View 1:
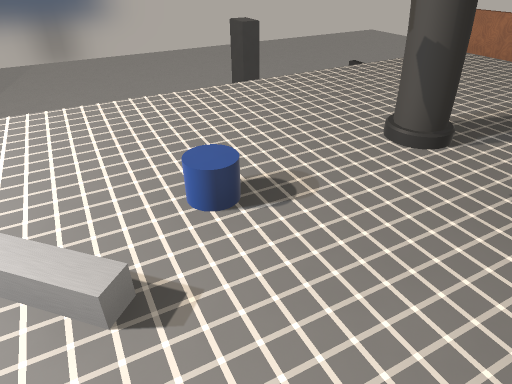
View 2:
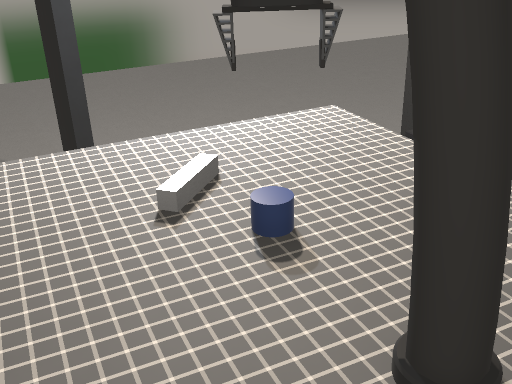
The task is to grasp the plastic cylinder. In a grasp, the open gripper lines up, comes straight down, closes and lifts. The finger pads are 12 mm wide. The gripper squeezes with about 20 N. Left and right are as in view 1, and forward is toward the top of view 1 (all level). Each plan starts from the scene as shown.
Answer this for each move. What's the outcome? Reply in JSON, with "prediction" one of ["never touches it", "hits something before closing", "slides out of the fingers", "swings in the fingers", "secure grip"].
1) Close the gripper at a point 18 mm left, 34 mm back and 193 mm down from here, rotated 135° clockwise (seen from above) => {"prediction": "slides out of the fingers"}
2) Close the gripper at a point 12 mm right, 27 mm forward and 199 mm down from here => {"prediction": "hits something before closing"}
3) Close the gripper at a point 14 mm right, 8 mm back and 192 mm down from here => {"prediction": "secure grip"}
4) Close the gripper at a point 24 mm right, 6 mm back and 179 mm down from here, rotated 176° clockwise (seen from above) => {"prediction": "slides out of the fingers"}
